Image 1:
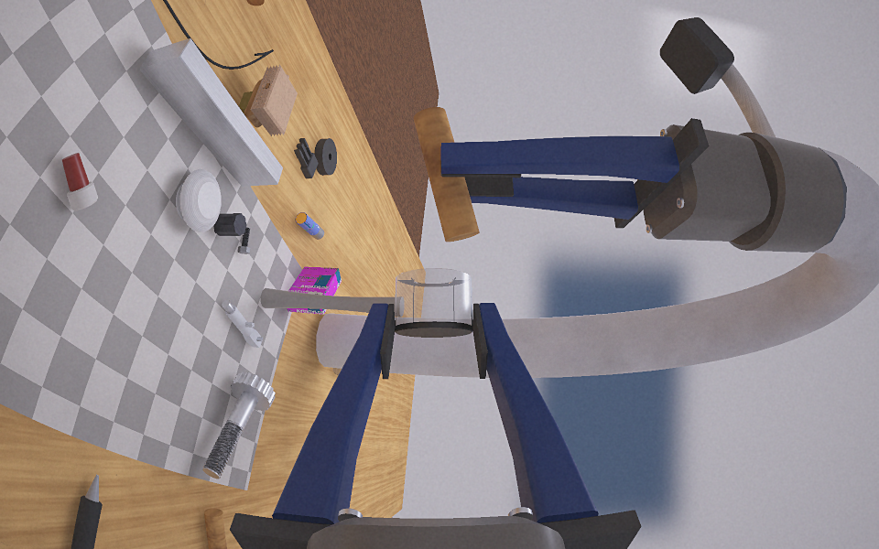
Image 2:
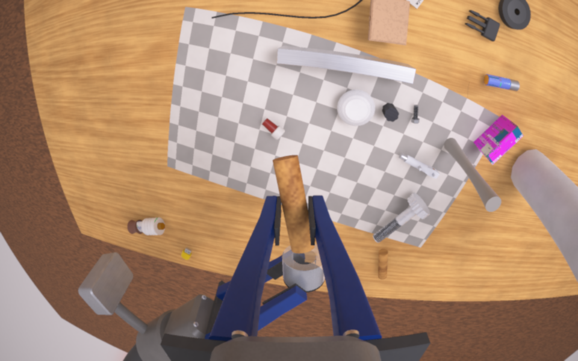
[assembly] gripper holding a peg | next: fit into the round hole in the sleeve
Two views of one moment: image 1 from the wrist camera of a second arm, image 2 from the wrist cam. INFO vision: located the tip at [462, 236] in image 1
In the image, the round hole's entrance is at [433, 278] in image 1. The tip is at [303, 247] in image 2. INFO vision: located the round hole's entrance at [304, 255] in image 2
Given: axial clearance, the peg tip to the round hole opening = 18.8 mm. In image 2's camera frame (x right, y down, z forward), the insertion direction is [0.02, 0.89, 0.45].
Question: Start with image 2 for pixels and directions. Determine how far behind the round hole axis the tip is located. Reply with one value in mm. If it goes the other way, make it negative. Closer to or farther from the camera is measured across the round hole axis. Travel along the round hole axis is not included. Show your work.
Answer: Image 2: tip at [303, 247], round hole at [304, 255]
Image 1: tip at [462, 236], round hole at [433, 278]
Let g be the gap along the axis, d the offset away from image 2's camera, and s the offset to the right in image 2
s ≈ -1.1 mm
In image 2 it looks 5.3 mm out along the axis: 0.75 g + 0.66 d = 5.3
In image 1 it looks 13.1 mm across the axis (right is positive): -1.0 d + 0.04 s = 13.1
Solving: g = 18.6 mm, d = -13.1 mm
So: -13.1
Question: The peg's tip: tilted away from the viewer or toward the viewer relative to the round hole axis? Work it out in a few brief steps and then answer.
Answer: If it were straight, the peg would be seen about 50° from end-on
It's seen about 64° from end-on
Its back end leans 64 - 50 = 14° away from the viewer, so its tip points toward the viewer
So: toward
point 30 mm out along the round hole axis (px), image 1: [433, 215]
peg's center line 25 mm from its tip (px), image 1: [448, 185]
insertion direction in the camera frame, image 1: [0.01, 0.96, -0.26]
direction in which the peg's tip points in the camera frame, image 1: [0.24, 0.97, -0.08]
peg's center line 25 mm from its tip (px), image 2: [296, 213]
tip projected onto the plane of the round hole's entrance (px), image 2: [302, 267]
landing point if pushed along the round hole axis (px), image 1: [463, 277]
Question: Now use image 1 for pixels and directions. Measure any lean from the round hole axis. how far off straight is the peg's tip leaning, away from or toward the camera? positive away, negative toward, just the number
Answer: +11°
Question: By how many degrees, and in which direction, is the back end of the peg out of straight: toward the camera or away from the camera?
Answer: 11°, toward the camera
